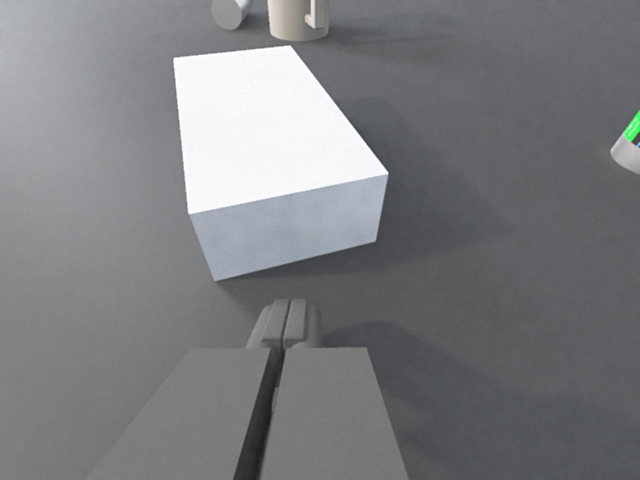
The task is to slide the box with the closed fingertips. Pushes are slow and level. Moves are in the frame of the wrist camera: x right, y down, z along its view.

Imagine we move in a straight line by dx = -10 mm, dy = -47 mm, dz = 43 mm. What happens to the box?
It slides along with almost no turn.

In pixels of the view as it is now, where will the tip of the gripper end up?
[279, 210]
